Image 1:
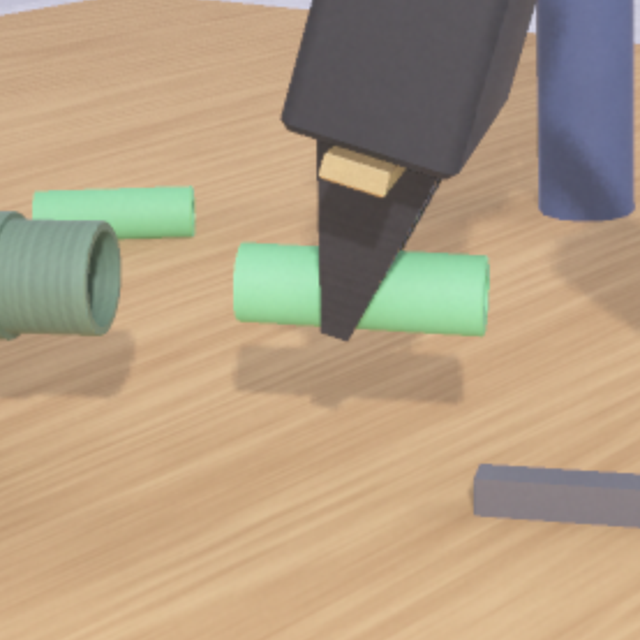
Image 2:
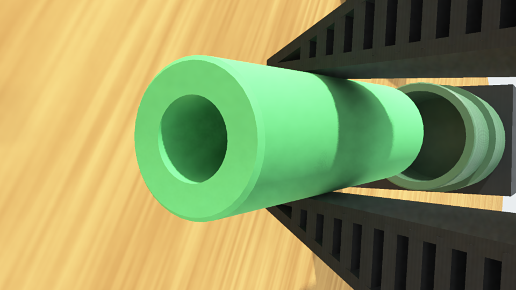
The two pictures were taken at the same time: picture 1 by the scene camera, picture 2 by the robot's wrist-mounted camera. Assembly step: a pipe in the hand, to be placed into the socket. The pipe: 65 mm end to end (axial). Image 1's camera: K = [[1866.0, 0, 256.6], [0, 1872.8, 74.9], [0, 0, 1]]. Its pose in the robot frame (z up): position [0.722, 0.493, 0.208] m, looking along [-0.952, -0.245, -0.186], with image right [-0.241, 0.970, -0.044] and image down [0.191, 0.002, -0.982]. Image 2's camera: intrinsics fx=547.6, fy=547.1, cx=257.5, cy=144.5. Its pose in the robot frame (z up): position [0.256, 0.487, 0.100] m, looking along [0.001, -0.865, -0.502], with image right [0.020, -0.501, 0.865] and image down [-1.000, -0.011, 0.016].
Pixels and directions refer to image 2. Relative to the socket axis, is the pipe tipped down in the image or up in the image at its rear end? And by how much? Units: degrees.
Down, 3°

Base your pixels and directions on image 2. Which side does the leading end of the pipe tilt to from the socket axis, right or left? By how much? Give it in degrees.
Right, 3°

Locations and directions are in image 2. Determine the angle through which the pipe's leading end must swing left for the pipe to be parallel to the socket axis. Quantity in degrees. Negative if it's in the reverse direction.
+3

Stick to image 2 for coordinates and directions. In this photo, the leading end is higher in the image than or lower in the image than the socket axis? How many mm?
0.0 mm
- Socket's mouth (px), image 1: (103, 278)
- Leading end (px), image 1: (241, 281)
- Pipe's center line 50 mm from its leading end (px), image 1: (427, 292)
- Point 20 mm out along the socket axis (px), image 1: (174, 280)
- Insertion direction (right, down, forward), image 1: [-0.97, 0.00, 0.24]
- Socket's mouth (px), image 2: (418, 136)
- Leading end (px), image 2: (376, 132)
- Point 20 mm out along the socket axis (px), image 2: (398, 134)
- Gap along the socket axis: 38.6 mm
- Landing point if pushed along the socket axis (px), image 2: (418, 136)
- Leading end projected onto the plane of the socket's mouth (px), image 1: (103, 277)

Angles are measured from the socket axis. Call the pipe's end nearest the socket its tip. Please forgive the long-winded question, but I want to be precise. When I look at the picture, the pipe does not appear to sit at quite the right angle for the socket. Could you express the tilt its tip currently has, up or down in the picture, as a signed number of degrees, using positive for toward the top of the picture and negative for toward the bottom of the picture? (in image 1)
+2°
